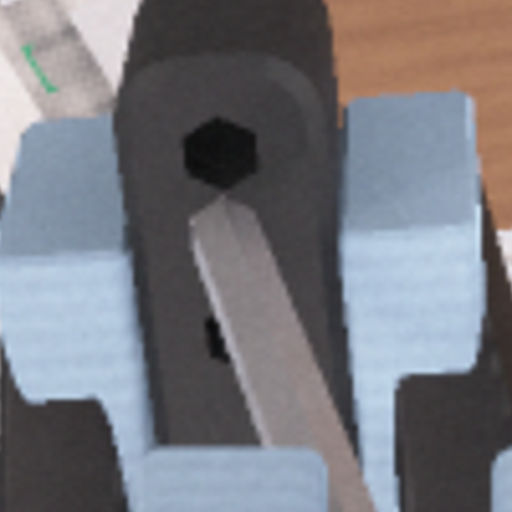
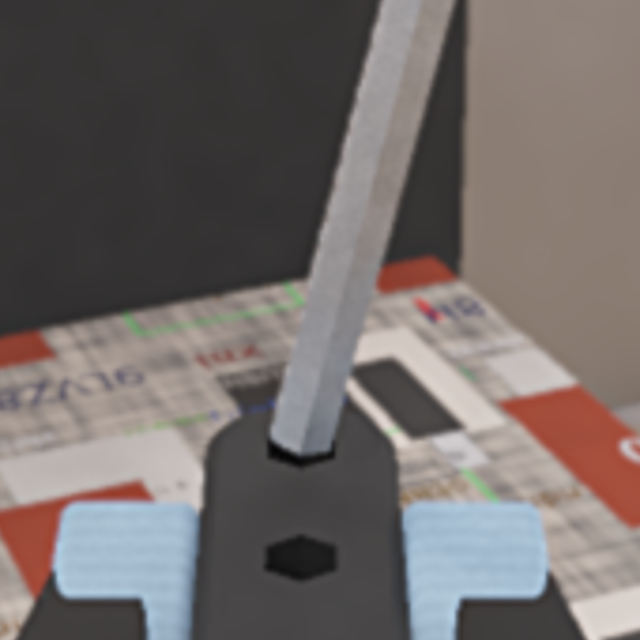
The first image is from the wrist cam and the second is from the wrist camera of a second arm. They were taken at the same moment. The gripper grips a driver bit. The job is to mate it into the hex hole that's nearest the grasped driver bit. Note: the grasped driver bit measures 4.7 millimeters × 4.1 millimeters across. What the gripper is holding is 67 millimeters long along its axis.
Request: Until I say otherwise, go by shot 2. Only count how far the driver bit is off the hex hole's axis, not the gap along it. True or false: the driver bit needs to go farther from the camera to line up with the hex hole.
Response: True
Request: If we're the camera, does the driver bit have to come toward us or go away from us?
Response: away from us
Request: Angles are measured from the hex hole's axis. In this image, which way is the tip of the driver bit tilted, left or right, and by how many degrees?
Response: Left, 13 degrees
